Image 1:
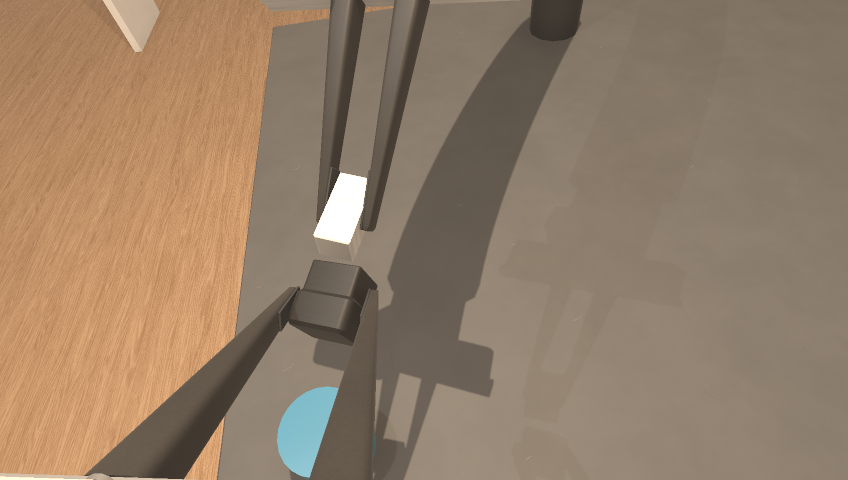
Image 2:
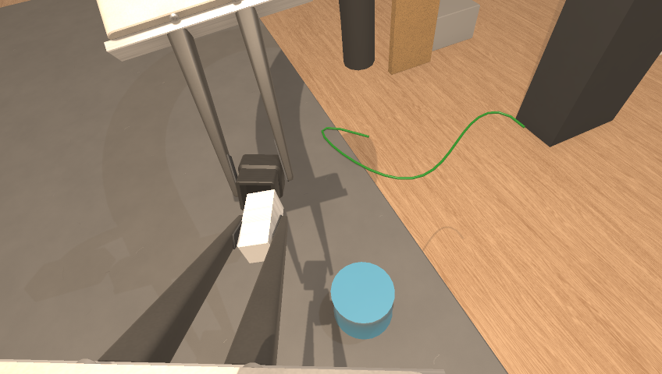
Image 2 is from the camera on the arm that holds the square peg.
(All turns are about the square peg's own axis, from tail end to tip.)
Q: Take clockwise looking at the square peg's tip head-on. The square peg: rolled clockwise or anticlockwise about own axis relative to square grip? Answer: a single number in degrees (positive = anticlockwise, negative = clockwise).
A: -13
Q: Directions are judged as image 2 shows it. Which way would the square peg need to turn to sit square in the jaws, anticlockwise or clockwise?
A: clockwise
